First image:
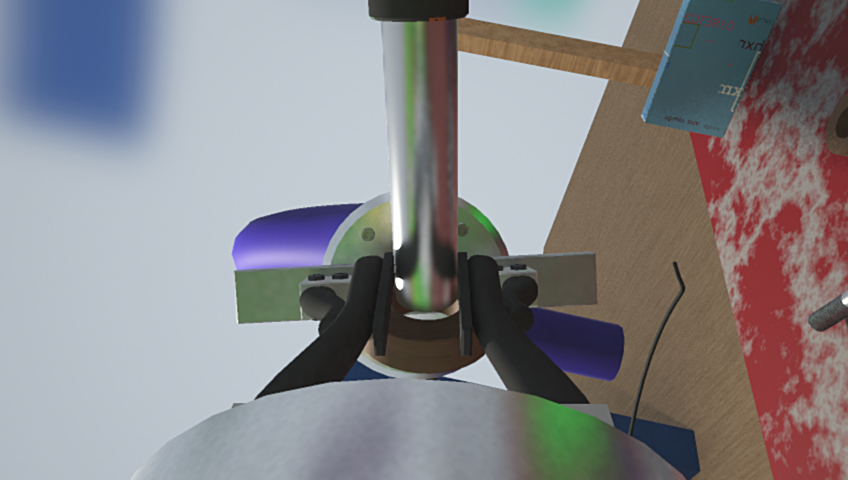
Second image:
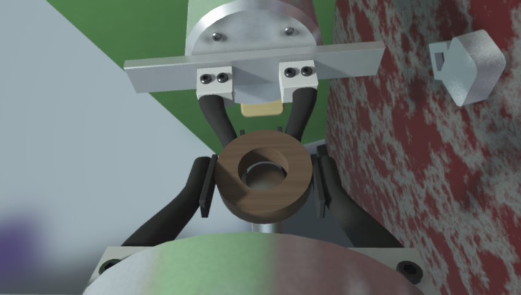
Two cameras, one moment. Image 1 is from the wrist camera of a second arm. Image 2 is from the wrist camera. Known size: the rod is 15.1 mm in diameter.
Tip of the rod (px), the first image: [427, 295]
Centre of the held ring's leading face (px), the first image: [426, 299]
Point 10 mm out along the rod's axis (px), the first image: [428, 329]
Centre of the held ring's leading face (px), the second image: [264, 181]
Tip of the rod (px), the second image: [265, 179]
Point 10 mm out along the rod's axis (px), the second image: [264, 164]
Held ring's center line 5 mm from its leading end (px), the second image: [263, 174]
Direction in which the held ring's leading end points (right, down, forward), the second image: [0.09, 0.60, 0.80]
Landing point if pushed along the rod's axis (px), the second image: [265, 185]
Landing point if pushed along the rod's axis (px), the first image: [426, 289]

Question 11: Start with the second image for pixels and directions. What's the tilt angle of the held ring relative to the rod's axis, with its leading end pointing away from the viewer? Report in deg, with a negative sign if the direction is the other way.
0

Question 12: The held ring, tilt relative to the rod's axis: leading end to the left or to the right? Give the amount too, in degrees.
Right, 3°

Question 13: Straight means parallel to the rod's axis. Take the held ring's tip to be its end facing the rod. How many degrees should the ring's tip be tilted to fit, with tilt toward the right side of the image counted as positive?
-3°

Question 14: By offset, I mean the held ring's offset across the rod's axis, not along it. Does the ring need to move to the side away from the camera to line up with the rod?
Yes

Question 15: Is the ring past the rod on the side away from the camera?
No
